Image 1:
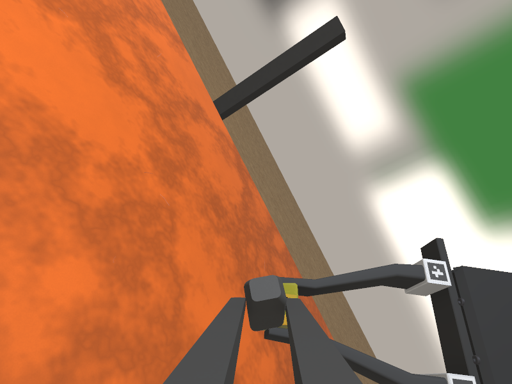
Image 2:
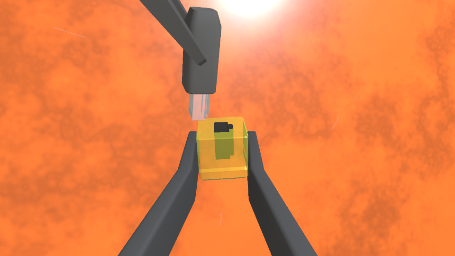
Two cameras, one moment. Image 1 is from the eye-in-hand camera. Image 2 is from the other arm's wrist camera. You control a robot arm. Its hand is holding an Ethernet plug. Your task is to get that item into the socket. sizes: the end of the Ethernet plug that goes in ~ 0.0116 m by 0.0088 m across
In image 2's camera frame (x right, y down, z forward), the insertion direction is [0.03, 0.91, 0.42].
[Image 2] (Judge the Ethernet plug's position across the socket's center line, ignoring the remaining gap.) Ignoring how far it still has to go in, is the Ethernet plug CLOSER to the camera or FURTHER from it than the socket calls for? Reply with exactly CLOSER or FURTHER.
FURTHER

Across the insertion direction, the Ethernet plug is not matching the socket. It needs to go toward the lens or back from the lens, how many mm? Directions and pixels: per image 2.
Toward the lens, 7.3 mm.

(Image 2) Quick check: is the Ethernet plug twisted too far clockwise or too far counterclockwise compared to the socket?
counterclockwise

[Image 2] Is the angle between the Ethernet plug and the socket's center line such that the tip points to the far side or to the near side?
far side

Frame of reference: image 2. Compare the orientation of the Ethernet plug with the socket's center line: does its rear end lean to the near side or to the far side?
near side
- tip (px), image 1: (265, 323)
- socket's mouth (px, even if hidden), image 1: (277, 303)
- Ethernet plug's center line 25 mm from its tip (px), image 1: (265, 308)
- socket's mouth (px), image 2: (221, 127)
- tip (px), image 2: (196, 115)
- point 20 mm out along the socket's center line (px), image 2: (219, 88)
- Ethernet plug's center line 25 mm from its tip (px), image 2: (199, 68)
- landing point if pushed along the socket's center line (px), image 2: (197, 122)
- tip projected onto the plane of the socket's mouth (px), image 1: (265, 324)

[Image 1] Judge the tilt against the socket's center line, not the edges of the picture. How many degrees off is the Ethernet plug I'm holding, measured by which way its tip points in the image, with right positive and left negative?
-2.0°
